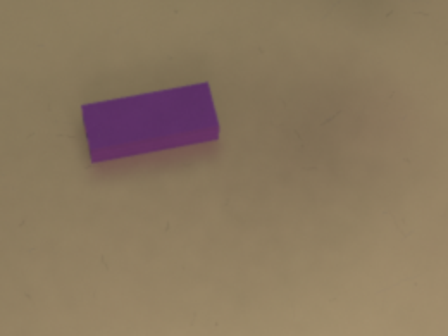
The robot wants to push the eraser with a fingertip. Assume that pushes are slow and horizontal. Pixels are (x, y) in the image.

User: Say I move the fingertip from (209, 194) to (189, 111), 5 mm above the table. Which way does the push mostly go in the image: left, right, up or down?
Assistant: up

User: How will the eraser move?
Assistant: It slides, and turns counterclockwise by about 50° (seen from above).
